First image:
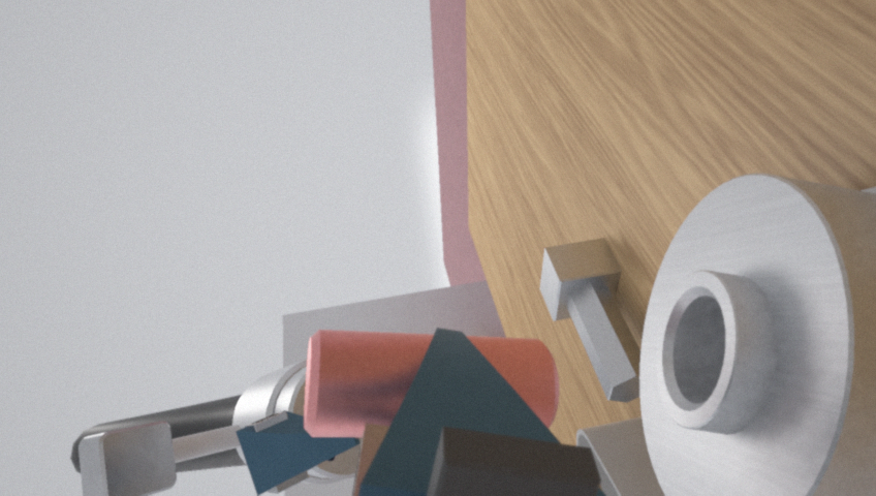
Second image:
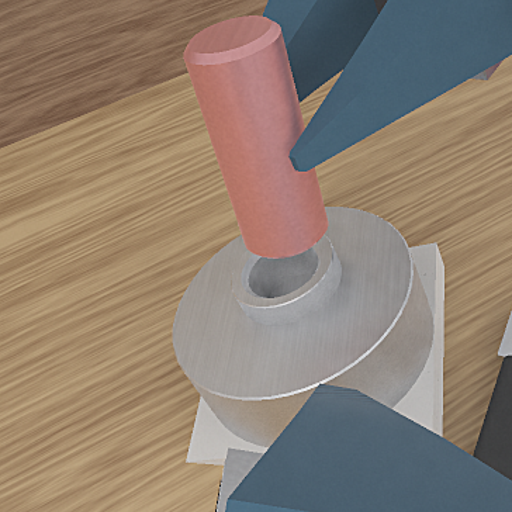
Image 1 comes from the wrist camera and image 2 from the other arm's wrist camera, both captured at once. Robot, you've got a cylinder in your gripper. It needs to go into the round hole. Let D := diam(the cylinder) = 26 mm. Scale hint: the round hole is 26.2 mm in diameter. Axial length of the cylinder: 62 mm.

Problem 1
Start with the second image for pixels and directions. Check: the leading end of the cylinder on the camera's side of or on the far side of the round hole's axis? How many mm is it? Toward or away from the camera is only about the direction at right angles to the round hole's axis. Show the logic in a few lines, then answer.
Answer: The second image: tip at (287, 236), round hole at (280, 265)
The first image: tip at (541, 387), round hole at (690, 347)
Let g be the gap along the axis, d the offset away from the second image's camera, and s the offset to the right in the second image
s ≈ 6.2 mm
In the second image it looks 6.8 mm out along the axis: 0.78 g + 0.63 d - 0.01 s = 6.8
In the first image it looks 35.5 mm out along the axis: 0.89 g - 0.41 d - 0.2 s = 35.5
Solving: g = 29.5 mm, d = -25.6 mm
Final answer: 25.6 mm to the camera's side
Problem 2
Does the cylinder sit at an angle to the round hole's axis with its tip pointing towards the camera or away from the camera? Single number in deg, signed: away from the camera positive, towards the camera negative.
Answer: -5
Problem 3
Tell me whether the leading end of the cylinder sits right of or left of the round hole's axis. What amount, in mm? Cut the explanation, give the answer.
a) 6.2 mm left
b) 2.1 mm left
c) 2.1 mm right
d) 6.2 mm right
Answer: d
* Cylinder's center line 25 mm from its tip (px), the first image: (452, 385)
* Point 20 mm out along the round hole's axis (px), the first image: (611, 334)
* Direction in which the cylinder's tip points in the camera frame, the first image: [0.97, 0.07, 0.23]
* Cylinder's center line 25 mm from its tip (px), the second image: (266, 163)
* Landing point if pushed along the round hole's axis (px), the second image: (319, 301)
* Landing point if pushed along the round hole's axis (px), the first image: (646, 403)
